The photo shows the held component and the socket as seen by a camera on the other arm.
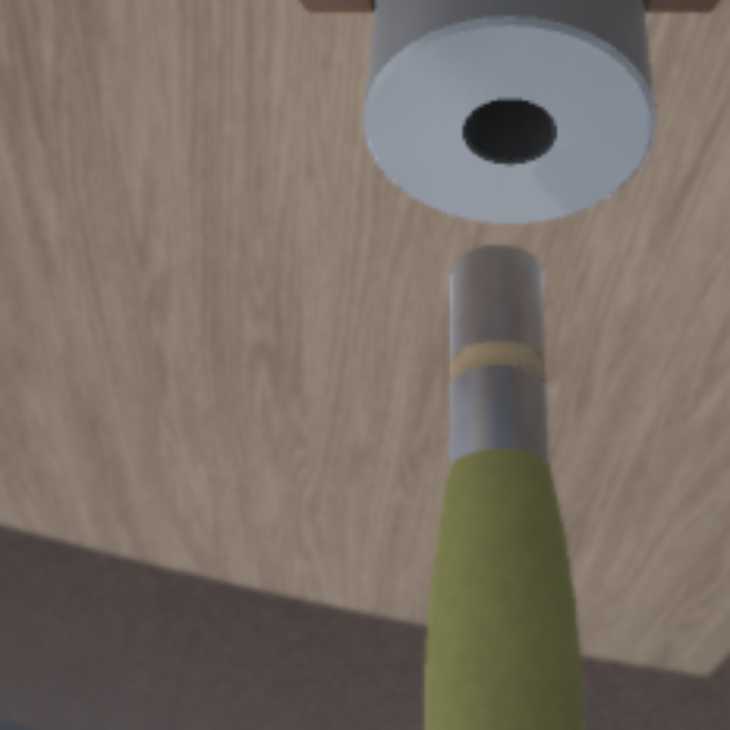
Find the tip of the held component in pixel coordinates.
(496, 269)

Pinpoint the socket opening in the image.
(509, 132)

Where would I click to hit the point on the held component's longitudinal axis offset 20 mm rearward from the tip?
(502, 610)

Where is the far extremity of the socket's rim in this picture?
(509, 162)

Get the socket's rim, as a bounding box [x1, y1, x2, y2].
[466, 101, 553, 162]

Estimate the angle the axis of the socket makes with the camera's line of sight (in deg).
46°

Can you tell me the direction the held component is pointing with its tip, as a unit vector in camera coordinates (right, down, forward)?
[-0.02, -0.83, 0.56]

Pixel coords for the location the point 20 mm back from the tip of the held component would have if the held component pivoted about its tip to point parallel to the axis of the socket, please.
(494, 598)

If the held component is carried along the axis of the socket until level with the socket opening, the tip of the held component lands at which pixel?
(497, 108)

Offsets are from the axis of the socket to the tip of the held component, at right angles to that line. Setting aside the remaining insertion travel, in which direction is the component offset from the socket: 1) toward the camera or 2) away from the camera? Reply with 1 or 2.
1

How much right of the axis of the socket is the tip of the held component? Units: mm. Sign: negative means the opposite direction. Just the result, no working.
-0.8

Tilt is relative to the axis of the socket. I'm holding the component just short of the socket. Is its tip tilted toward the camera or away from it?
Toward the camera.

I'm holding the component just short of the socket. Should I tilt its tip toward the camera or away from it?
Away from the camera.

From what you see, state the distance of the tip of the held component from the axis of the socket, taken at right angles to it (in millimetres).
2.3 mm
